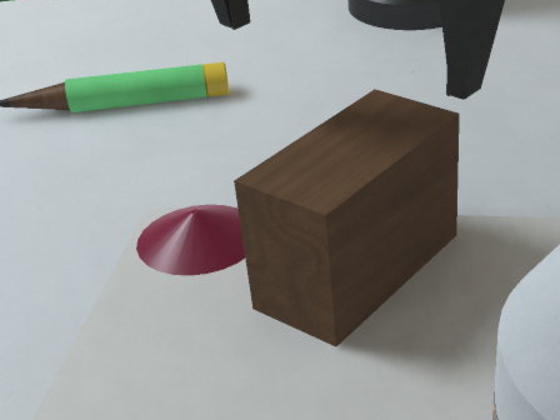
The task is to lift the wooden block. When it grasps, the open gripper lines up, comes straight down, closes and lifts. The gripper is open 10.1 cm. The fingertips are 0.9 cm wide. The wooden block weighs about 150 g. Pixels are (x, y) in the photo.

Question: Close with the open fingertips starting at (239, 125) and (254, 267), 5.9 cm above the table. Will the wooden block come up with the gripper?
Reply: No
